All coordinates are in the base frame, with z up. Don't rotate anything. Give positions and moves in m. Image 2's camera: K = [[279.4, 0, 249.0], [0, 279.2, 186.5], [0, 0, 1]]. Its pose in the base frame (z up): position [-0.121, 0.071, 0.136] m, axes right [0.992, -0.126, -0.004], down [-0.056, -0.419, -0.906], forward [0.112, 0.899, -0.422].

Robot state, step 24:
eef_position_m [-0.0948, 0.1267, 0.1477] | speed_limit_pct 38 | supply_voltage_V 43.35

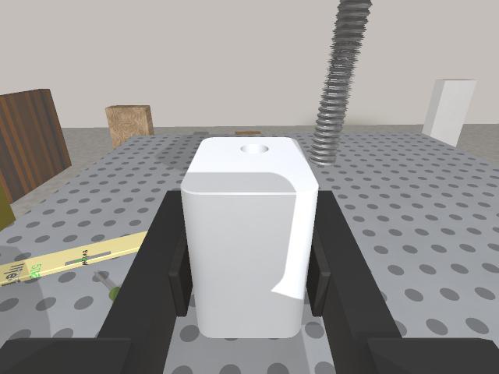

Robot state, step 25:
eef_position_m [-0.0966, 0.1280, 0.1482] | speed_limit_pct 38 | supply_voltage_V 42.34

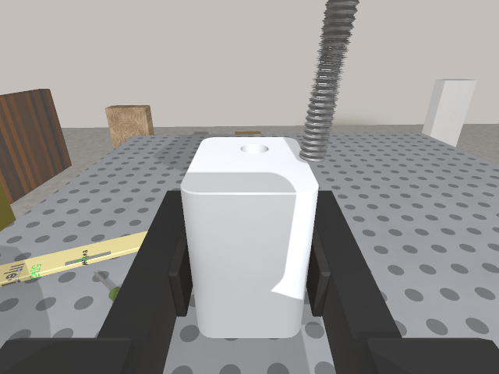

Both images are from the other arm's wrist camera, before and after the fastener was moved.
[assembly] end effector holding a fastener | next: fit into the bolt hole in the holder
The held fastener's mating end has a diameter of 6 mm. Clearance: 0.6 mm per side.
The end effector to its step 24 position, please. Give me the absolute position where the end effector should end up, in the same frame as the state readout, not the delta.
[-0.0948, 0.1267, 0.1477]
